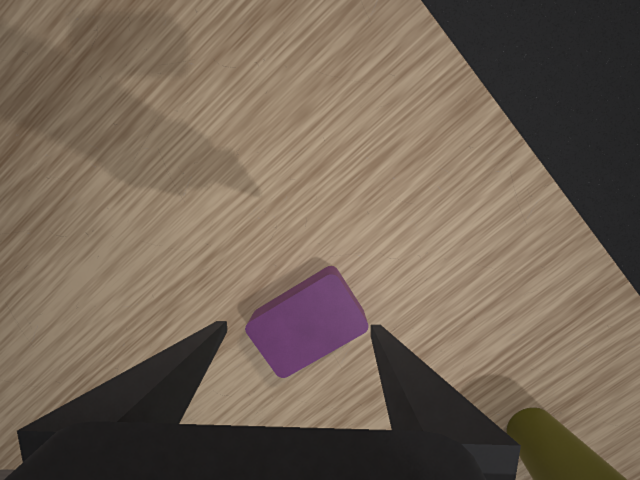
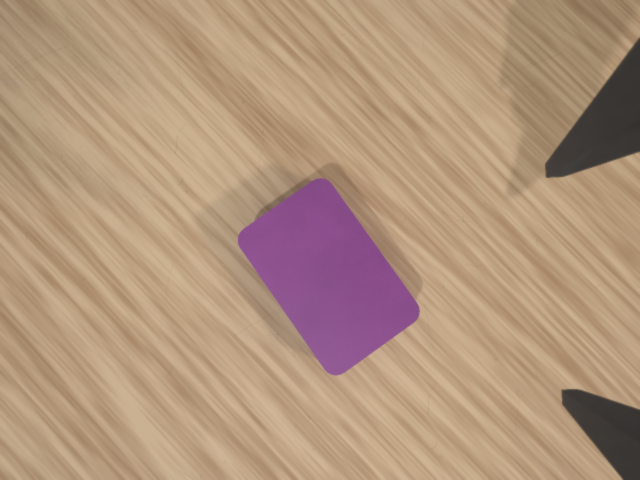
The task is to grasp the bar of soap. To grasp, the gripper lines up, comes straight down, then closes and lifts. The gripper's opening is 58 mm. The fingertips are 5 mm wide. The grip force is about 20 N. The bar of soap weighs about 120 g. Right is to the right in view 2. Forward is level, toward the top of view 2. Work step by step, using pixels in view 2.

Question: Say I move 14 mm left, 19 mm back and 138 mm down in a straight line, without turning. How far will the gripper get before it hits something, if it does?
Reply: Path of the gripper's tip: (561, 281) to (413, 312)
Height above the table: 151 mm to 13 mm
Nothing is in the way.
Answer: All the way
